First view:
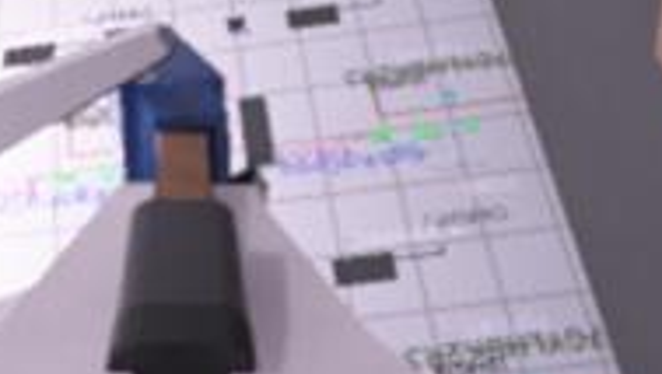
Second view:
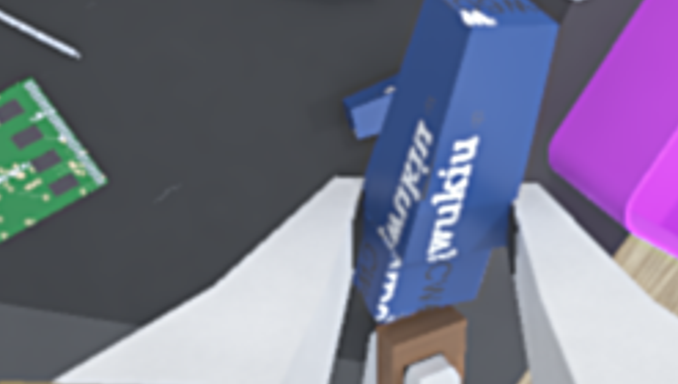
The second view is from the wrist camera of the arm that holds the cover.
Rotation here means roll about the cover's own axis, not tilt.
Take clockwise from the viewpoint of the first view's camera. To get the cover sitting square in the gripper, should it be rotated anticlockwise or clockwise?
anticlockwise
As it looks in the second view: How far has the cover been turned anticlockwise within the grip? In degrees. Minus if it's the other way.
30
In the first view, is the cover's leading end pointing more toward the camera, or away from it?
toward
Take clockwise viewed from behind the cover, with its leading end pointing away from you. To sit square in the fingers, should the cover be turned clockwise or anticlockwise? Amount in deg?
30° clockwise
